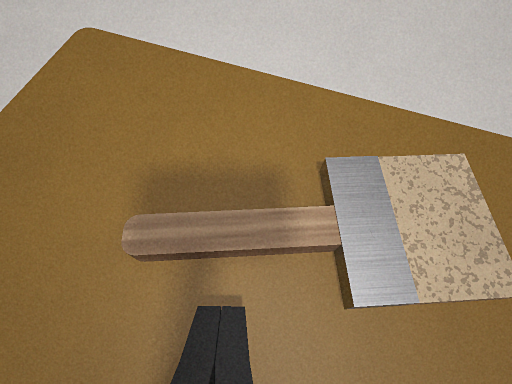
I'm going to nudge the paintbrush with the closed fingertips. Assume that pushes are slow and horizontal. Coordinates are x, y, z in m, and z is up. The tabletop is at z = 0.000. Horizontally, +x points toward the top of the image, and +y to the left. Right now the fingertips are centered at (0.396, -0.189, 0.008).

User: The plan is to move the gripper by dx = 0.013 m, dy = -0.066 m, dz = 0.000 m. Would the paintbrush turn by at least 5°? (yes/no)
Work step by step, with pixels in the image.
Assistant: The push goes from (221, 318) to (383, 286).
In the image, it goes mostly right.
The center of mass is at (354, 227).
The push's line passes below the center of mass.
Pushing right, below the center of mass, turns it counterclockwise.
Answer: yes

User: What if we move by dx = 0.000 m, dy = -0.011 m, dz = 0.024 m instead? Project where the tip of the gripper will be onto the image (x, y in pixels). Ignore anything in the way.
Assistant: (251, 315)

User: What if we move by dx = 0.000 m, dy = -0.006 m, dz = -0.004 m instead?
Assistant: (236, 319)

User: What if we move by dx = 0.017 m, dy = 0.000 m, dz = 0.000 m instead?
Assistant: (223, 273)

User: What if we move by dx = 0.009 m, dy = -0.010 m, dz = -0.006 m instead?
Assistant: (246, 297)
